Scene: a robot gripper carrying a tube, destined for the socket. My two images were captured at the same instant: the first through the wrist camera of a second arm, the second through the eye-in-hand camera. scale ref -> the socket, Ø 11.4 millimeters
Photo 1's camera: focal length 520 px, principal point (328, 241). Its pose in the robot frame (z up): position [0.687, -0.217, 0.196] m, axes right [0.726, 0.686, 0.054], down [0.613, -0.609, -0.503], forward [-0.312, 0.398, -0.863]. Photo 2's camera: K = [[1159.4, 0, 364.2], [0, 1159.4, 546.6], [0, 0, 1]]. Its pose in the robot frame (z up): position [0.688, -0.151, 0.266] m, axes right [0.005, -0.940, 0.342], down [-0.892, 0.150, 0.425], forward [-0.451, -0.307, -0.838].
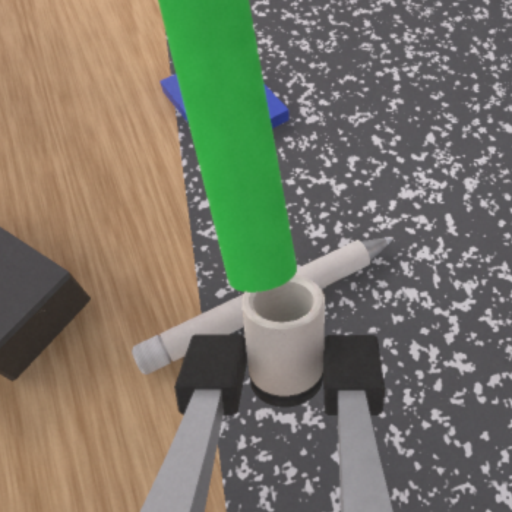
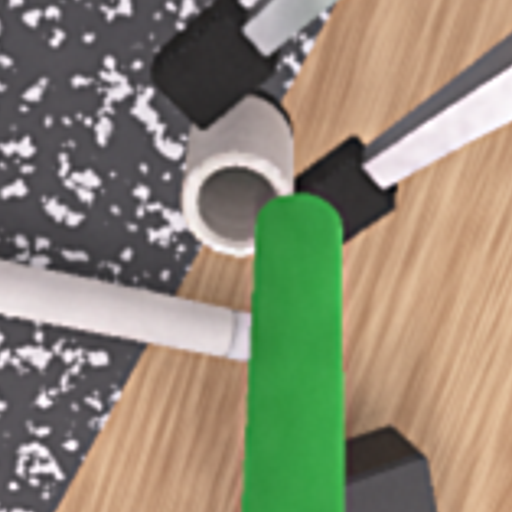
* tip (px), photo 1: (262, 273)
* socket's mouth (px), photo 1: (283, 297)
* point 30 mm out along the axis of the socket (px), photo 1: (277, 151)
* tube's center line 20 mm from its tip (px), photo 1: (236, 151)
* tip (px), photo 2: (298, 228)
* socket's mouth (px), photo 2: (237, 207)
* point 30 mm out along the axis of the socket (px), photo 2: (230, 331)
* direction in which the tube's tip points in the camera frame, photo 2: [-0.02, -0.84, 0.55]
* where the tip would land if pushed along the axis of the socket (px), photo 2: (297, 178)
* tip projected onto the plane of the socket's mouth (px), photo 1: (267, 332)
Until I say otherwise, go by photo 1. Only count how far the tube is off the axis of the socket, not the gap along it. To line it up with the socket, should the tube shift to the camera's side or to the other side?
the other side
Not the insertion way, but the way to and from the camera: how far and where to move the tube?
8.7 mm farther from the camera
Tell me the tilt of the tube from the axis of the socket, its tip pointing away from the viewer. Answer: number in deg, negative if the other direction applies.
-10
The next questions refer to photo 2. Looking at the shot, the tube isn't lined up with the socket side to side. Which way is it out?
Right
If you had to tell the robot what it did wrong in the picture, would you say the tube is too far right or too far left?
I'd say it's too far right.
